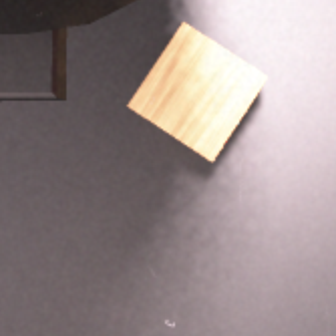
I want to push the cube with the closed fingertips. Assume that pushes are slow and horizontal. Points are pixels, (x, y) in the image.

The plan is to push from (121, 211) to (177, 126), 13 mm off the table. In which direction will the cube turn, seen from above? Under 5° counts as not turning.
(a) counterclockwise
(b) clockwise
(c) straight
c
